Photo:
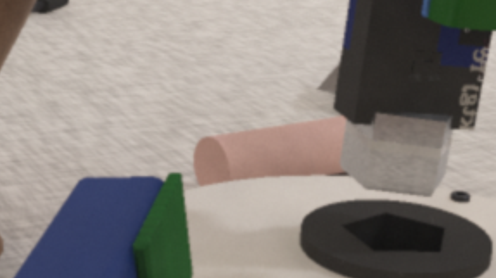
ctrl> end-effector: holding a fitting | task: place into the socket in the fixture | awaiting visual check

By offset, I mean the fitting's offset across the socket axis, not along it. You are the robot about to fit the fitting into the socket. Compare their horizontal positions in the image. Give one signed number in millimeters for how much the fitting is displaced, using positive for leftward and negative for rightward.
+2.2 mm

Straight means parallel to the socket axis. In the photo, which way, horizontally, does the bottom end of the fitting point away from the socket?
Left

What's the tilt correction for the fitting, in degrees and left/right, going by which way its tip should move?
3.0° right

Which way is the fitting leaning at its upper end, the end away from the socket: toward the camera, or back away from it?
Back away from it
